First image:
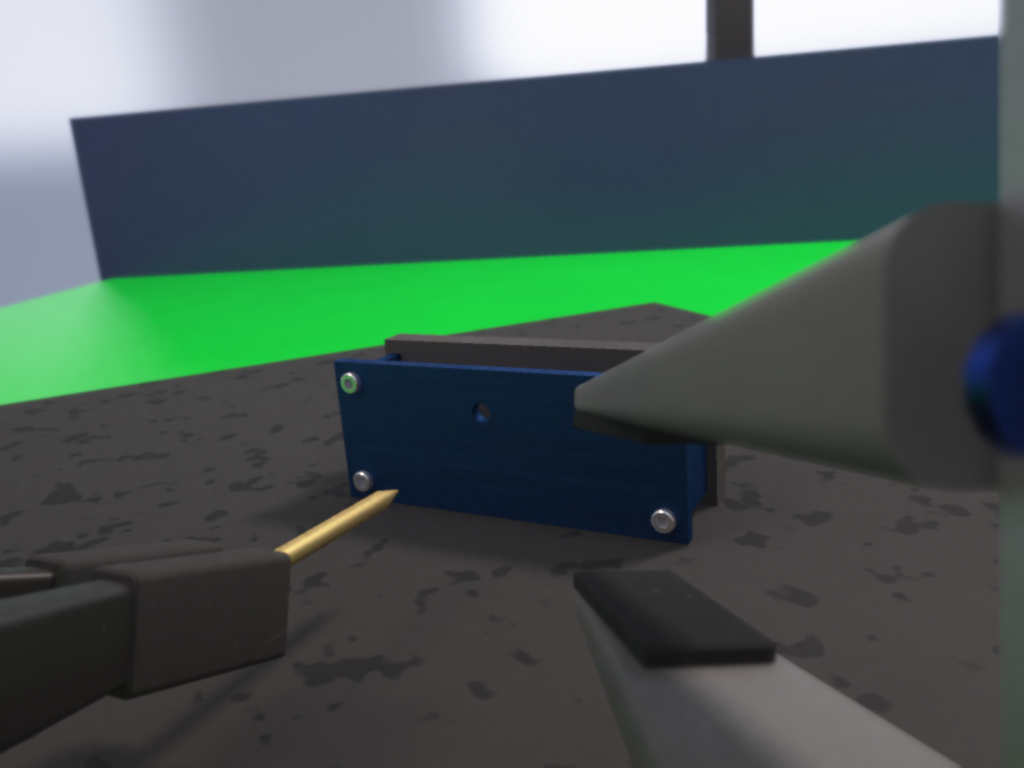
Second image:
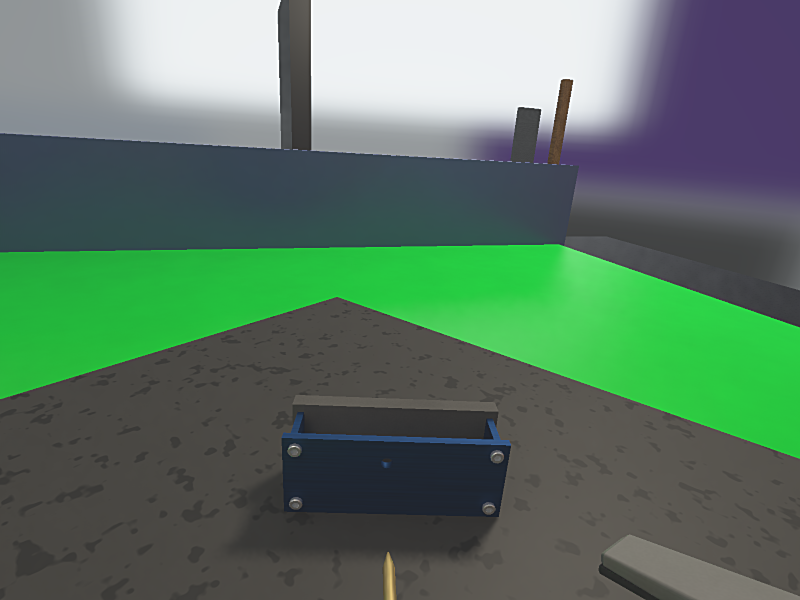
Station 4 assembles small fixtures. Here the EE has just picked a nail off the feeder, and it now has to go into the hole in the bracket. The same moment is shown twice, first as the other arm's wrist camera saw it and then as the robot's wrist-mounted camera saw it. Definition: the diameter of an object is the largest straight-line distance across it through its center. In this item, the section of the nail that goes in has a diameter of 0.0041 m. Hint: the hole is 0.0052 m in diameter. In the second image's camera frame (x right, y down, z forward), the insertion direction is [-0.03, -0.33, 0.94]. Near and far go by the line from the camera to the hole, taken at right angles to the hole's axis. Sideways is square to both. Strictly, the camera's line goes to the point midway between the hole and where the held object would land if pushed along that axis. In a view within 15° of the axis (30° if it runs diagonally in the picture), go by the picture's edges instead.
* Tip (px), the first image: (397, 491)
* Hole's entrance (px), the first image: (480, 413)
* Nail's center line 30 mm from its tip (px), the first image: (307, 544)
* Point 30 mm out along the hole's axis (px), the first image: (414, 453)
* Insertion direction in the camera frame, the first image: [0.45, -0.27, 0.85]
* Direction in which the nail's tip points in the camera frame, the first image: [0.43, -0.22, 0.88]
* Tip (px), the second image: (388, 552)
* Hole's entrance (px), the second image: (386, 463)
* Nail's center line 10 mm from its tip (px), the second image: (389, 578)
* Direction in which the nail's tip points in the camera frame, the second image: [-0.06, -0.28, 0.96]
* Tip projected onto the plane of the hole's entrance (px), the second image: (387, 473)
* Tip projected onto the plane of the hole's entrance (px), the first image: (484, 433)
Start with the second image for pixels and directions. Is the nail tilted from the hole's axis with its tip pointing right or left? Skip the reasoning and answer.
Left
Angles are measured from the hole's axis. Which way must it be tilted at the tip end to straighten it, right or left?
right
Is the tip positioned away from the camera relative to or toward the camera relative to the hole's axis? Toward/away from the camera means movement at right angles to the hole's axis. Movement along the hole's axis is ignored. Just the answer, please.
Away
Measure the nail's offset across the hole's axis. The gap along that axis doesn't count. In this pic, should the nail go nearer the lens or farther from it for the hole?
Nearer
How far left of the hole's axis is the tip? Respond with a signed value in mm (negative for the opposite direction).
-0.4
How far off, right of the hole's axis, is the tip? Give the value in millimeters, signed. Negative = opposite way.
0.4
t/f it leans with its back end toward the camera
true
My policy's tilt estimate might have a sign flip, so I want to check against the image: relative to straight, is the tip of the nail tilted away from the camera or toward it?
The tip is tilted away from the camera.
